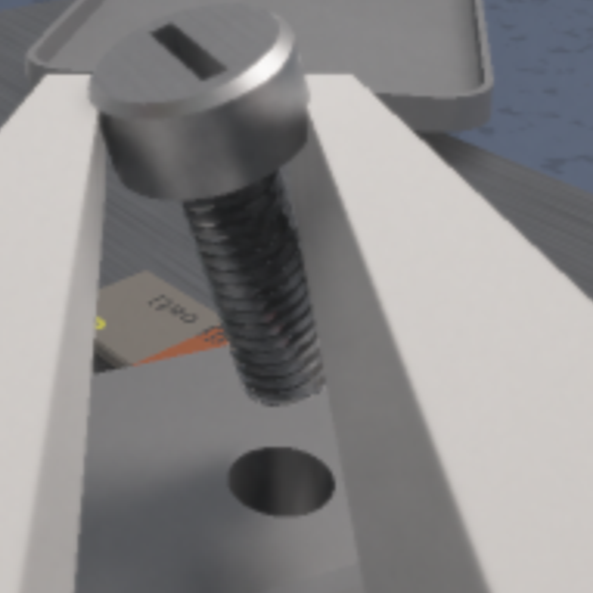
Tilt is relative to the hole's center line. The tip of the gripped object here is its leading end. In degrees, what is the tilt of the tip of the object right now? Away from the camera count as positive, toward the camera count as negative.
+10°

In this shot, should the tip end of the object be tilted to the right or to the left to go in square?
It should be tilted to the left.

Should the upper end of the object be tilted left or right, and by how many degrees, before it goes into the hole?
Right, 15 degrees

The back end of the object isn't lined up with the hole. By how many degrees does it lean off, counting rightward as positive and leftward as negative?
-15°
